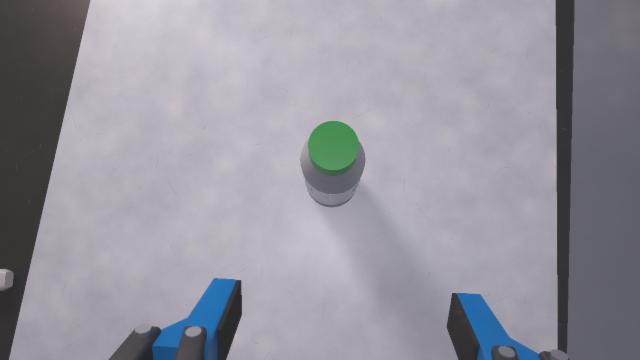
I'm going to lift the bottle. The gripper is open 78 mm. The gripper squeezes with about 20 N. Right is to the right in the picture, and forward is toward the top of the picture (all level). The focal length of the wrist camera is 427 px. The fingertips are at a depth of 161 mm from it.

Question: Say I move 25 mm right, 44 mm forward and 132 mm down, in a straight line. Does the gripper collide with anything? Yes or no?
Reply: No
